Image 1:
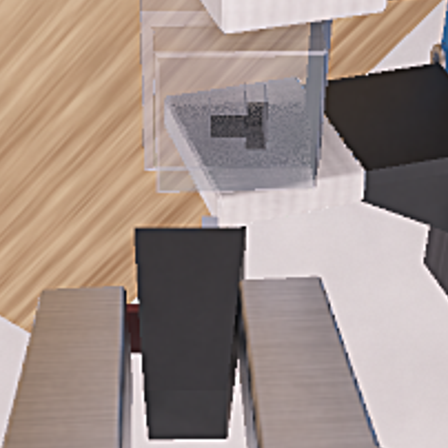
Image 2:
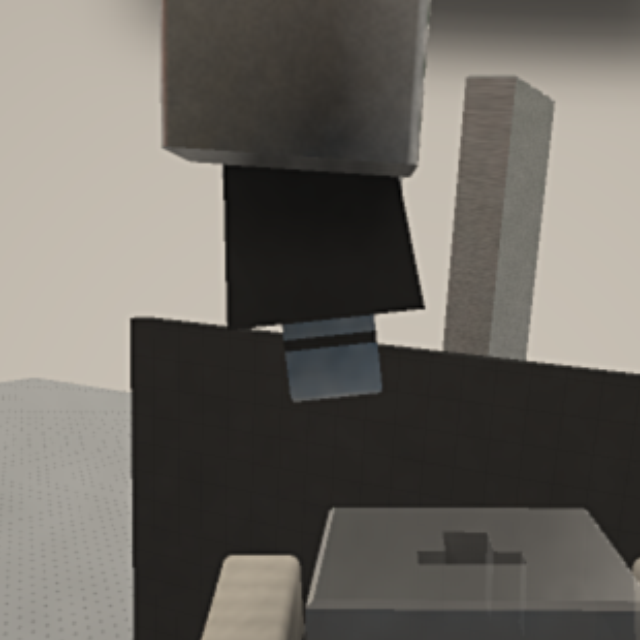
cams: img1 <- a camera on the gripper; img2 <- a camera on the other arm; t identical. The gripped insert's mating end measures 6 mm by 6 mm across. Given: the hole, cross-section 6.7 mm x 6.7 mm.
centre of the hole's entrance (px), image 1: (239, 126)
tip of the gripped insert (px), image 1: (192, 234)
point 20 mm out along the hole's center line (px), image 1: (253, 233)
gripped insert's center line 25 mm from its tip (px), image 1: (186, 413)
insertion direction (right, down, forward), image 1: [-0.07, -0.61, 0.79]
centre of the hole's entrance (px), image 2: (468, 547)
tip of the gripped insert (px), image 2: (338, 393)
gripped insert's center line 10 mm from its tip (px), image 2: (321, 241)
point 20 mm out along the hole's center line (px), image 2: (477, 223)
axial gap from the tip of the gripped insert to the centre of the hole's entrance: 9 mm
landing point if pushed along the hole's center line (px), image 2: (340, 521)
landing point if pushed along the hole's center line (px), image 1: (189, 187)

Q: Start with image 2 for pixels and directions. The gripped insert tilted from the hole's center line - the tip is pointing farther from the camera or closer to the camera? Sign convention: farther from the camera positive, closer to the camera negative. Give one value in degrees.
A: -3.6

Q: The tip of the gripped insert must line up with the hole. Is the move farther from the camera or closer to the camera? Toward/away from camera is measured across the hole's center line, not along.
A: closer

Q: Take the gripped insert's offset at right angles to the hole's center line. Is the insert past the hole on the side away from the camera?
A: Yes

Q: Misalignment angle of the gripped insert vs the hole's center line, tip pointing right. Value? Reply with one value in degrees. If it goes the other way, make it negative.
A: 6.0

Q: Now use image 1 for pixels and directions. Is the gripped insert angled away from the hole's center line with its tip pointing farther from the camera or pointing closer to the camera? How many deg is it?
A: closer, 5.6 degrees
